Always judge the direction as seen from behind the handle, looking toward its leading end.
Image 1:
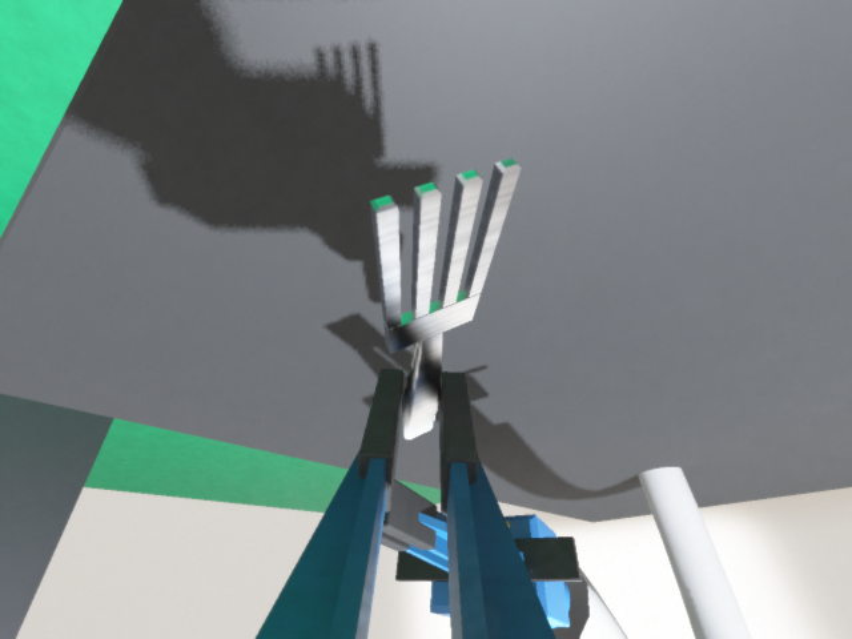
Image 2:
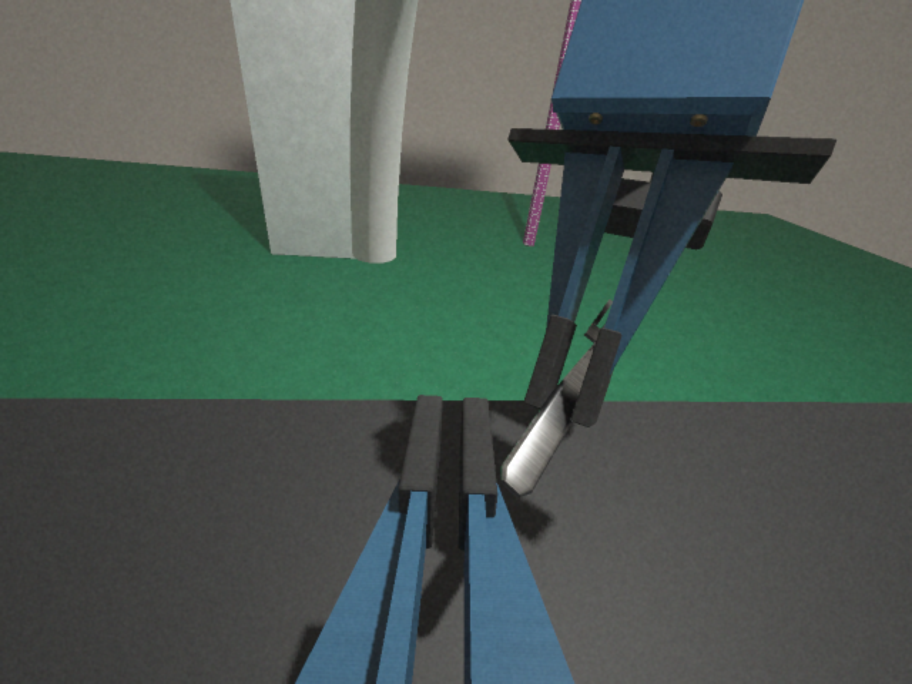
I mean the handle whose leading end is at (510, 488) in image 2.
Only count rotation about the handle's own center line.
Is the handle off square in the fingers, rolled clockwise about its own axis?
No
